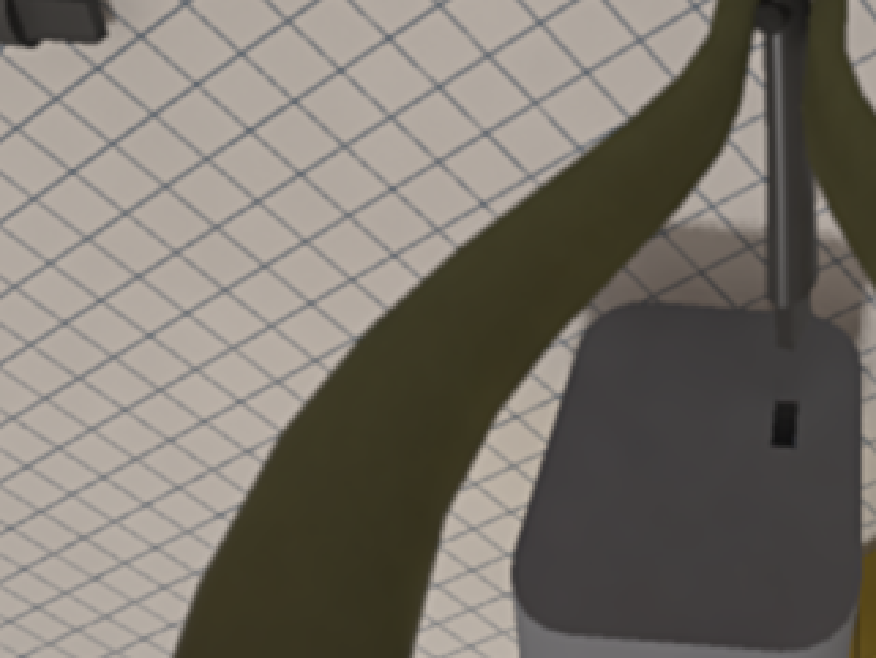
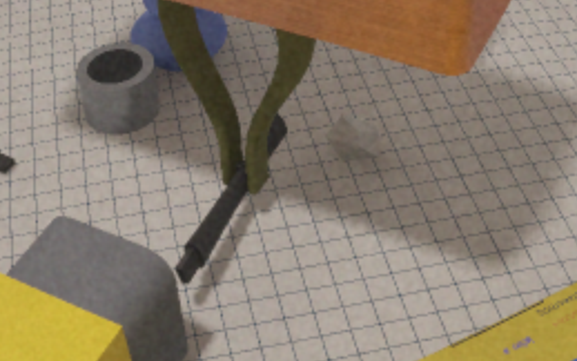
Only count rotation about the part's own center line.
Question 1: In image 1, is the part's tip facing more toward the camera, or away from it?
away

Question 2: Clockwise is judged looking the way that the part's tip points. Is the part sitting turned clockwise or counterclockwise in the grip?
clockwise

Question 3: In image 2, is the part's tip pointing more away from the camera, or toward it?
toward

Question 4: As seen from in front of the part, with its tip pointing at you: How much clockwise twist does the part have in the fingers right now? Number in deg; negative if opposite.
-18
